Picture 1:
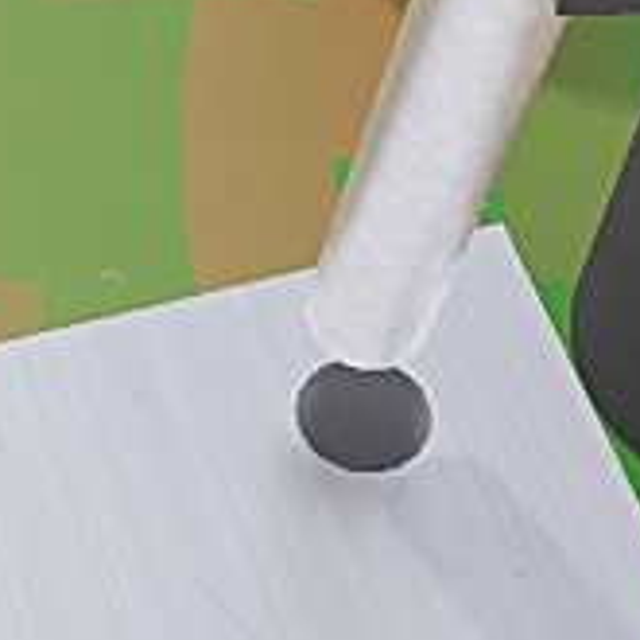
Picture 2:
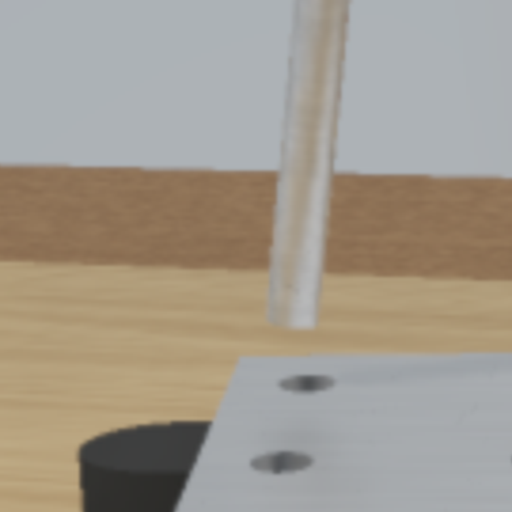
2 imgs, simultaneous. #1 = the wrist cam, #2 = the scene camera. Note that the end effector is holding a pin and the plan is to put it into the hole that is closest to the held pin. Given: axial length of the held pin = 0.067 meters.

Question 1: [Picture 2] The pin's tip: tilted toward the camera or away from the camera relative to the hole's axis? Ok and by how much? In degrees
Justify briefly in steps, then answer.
If it were straight, the pin would be seen about 74° from end-on
It's seen about 75° from end-on
Its tail end leans 75 - 74 = 1° away from the camera, so its tip points toward the camera
Answer: Toward, 1°

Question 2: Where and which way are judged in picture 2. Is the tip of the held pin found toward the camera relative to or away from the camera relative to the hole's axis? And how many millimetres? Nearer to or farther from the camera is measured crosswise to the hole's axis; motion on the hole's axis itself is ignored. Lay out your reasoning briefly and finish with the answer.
Picture 2: tip at (292, 321), hole at (307, 383)
Picture 1: tip at (367, 313), hole at (363, 414)
Let g be the gap along the axis, d the offset away from picture 2's camera, and s the offset to the right in picture 2
s ≈ -1.7 mm
In picture 2 it looks 9.0 mm out along the axis: 0.96 g + 0.3 d = 9.0
In picture 1 it looks -0.9 mm across the axis (right is positive): 0.81 d + 0.58 s = -0.9
Solving: g = 9.3 mm, d = 0.1 mm
Answer: Away, 0.1 mm

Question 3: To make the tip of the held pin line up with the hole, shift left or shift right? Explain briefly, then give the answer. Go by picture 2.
Tip at (292, 321), hole at (307, 383)
Gap along the axis ≈ 9.3 mm
Pushed straight in, it lands at (295, 383)
Its miss has a component of 12.0 px left
Scale that way ≈ 6.9 px/mm
Offset = 12.0 / 6.9 = 1.7 mm
Answer: Right
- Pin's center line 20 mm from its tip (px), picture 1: (429, 157)
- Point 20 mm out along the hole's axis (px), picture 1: (395, 237)
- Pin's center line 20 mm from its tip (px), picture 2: (304, 183)
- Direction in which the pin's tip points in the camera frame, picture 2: [-0.11, 0.92, 0.37]
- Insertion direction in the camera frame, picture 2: [0.03, 0.92, 0.40]
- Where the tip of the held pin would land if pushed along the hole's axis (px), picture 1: (353, 392)
